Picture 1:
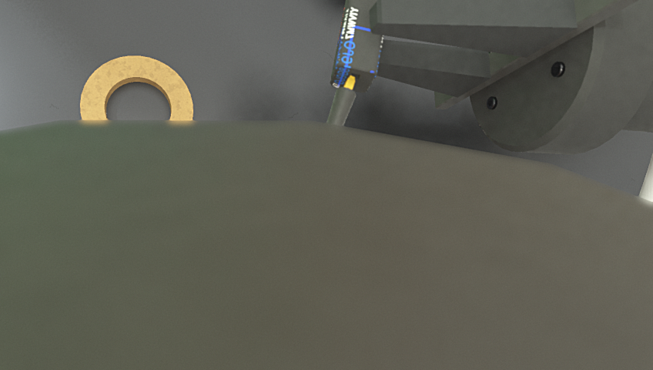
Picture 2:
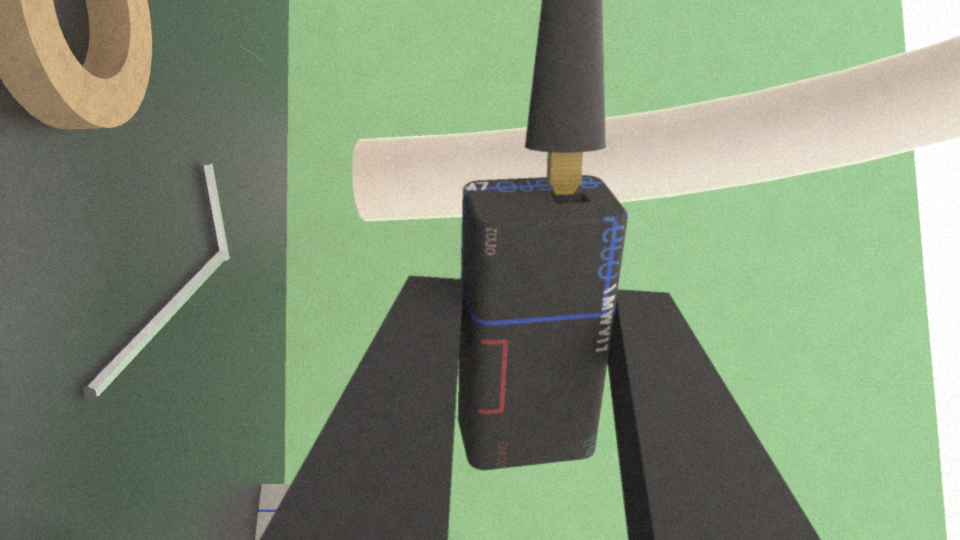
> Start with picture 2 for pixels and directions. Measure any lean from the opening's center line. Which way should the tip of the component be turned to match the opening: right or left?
Left
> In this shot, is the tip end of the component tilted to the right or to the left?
It's tilted to the right.
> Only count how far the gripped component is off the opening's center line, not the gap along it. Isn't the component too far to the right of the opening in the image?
No
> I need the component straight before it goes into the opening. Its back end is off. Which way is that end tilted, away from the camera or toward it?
Away from the camera.
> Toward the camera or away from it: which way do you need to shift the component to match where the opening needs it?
Toward
